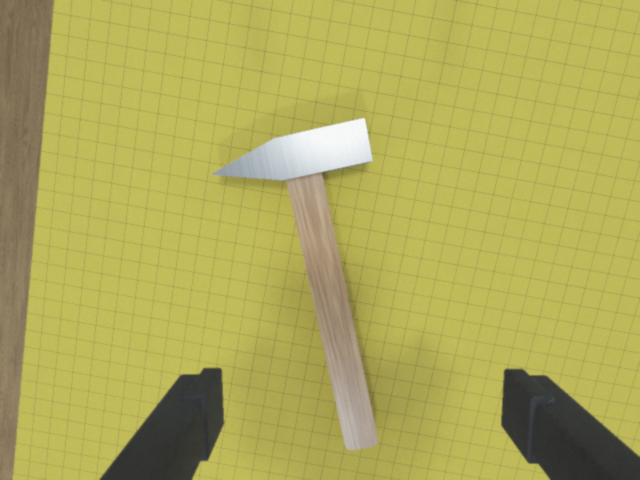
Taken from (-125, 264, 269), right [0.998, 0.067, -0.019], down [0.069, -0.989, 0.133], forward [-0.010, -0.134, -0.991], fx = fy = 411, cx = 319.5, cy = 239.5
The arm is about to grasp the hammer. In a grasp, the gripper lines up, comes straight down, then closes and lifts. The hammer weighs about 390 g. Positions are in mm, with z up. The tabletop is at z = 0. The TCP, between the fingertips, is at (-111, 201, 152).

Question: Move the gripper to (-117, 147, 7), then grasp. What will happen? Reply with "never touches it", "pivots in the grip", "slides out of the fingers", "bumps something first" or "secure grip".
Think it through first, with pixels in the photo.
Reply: Open fingertips: (265, 361) and (391, 361)
Their height above the table: 7 mm
Way in: clear.
The fingers overlap it by 12 mm from their tips.
Width at the pads: 23 mm
Once gripped, the pads press on it about 5° from head-on.
Weight: about 390 g
Center of mass: (308, 174), 126 mm horizontally from the middle of where it's gripped
That's more twist than the pads can resist.
Answer: pivots in the grip
